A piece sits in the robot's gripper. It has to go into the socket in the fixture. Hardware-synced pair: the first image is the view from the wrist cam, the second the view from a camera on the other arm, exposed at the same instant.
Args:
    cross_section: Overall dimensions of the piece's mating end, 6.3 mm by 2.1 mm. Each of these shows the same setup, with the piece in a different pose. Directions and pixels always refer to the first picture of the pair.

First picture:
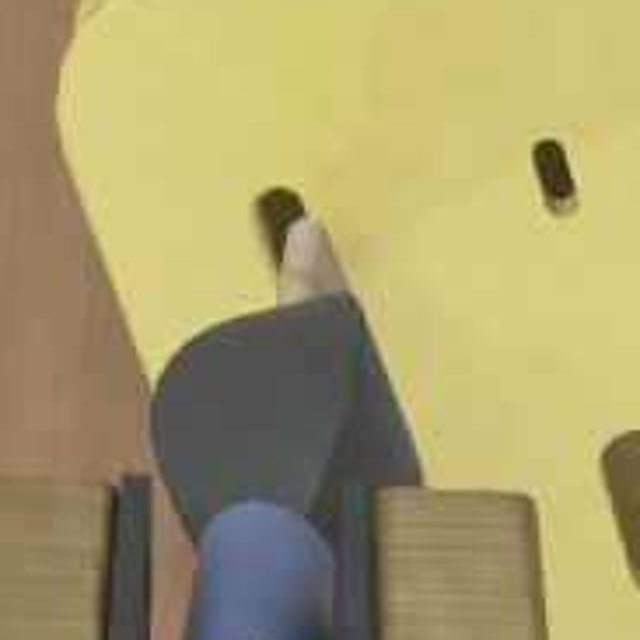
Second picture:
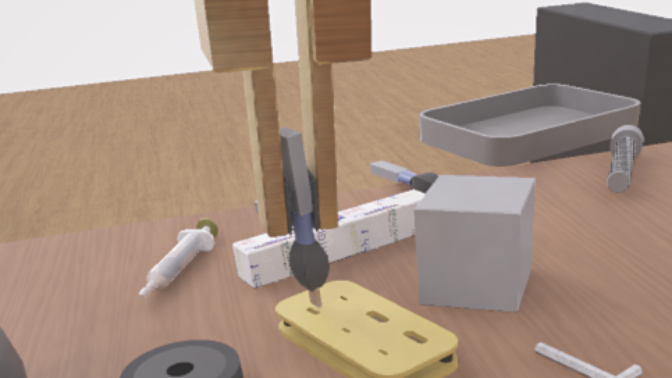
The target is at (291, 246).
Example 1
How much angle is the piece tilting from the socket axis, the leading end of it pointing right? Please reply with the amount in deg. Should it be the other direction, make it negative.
2
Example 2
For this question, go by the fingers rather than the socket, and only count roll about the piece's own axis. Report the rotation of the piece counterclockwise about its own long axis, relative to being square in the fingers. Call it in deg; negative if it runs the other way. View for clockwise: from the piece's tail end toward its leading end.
21
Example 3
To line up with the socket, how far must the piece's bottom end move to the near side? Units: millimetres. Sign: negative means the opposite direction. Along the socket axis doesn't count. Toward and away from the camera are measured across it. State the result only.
0
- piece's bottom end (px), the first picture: (321, 265)

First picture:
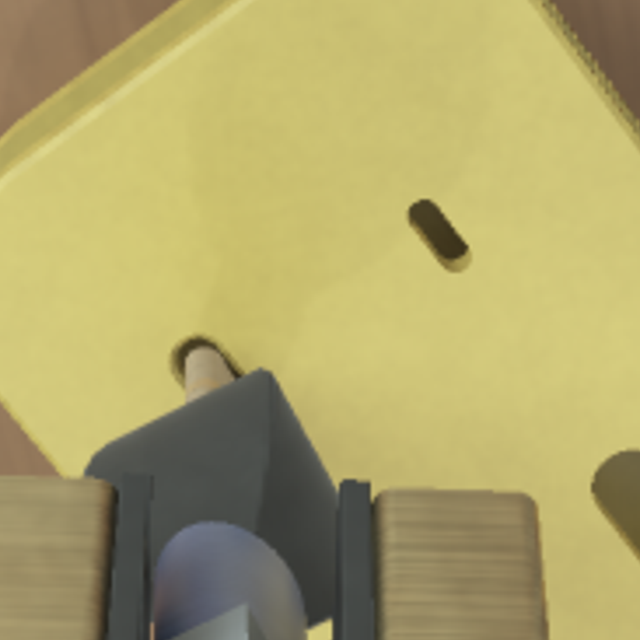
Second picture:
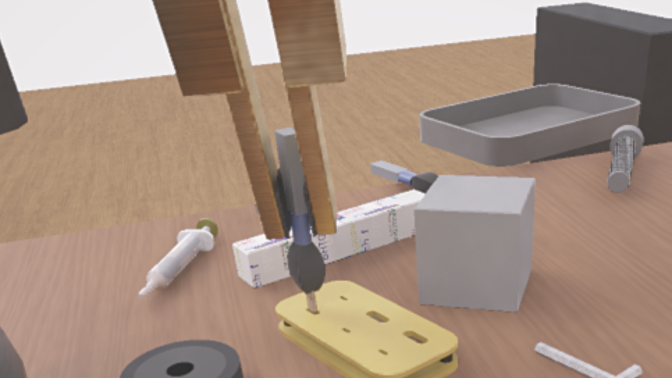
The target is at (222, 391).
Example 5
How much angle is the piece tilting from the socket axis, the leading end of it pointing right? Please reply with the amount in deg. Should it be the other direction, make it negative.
0
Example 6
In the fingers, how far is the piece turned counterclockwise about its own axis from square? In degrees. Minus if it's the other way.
29
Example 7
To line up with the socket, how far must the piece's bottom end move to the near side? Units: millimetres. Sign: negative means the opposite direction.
0
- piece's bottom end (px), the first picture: (222, 396)

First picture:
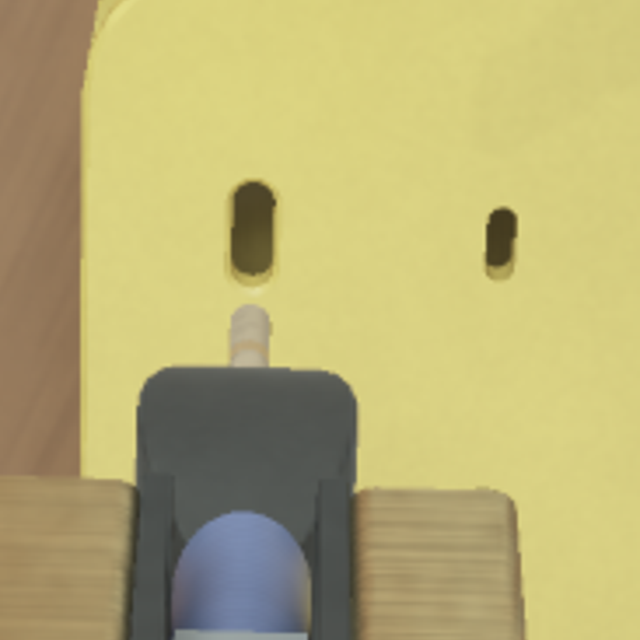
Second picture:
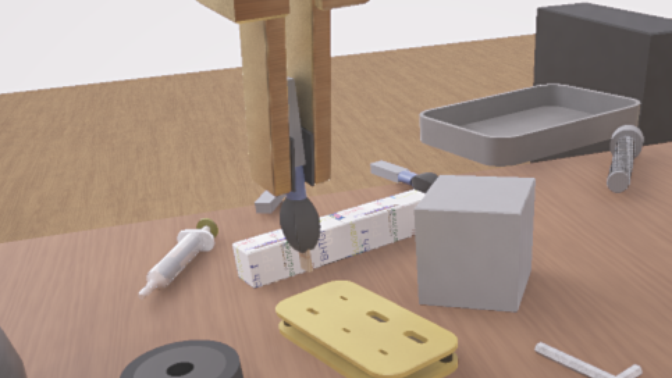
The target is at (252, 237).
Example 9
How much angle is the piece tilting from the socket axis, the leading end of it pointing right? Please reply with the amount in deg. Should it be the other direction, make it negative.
0
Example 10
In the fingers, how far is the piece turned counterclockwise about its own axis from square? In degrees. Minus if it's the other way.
0
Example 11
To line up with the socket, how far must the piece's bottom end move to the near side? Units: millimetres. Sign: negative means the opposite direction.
0
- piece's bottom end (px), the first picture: (249, 355)

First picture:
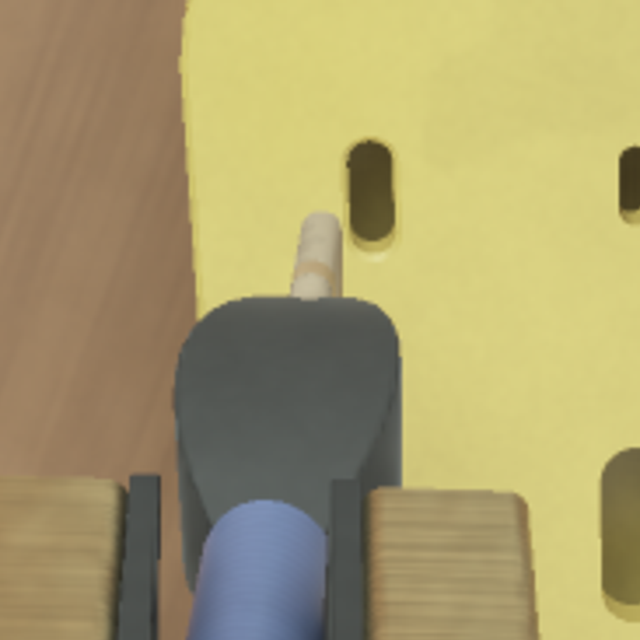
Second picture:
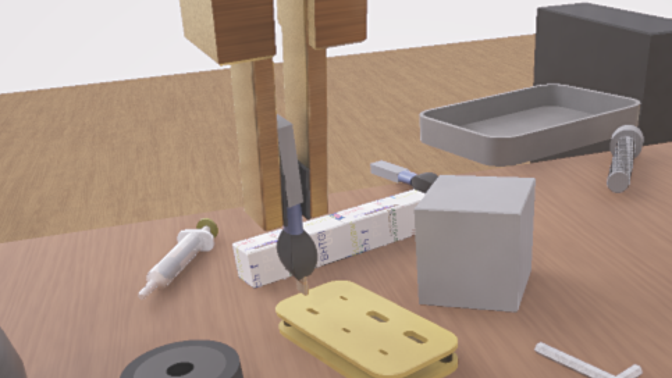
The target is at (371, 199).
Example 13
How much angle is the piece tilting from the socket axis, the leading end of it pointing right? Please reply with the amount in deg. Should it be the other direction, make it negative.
6
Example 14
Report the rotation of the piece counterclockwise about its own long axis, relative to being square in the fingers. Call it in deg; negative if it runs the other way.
3
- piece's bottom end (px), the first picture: (322, 259)

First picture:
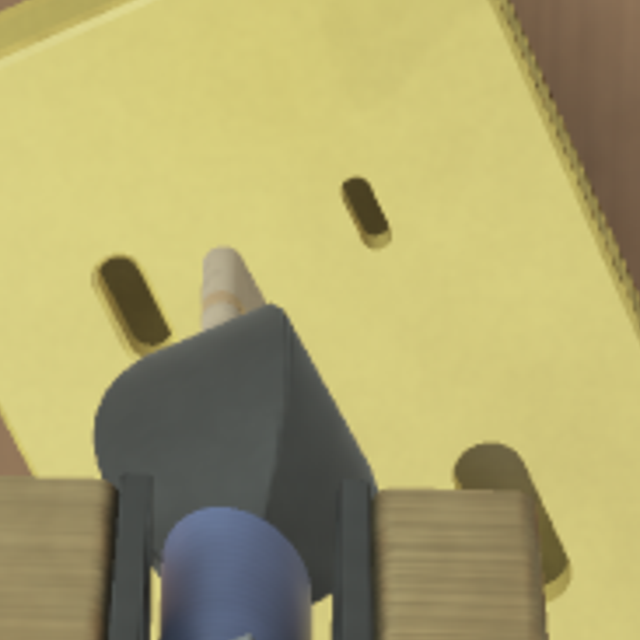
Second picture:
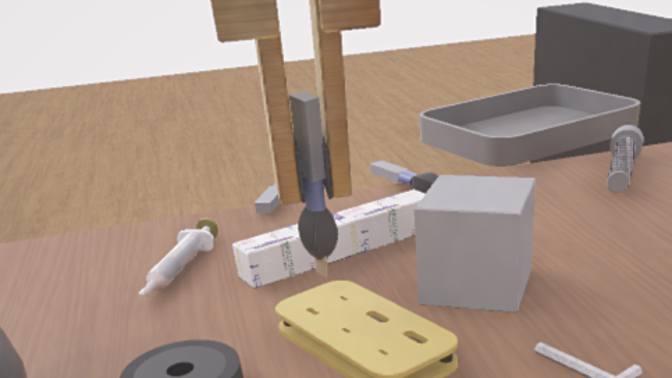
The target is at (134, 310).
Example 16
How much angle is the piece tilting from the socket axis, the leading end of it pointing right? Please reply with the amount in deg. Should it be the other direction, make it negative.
-1
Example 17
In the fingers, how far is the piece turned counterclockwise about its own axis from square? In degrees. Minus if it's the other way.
27
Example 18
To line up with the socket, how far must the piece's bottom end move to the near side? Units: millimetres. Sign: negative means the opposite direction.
-7
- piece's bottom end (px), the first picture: (240, 292)
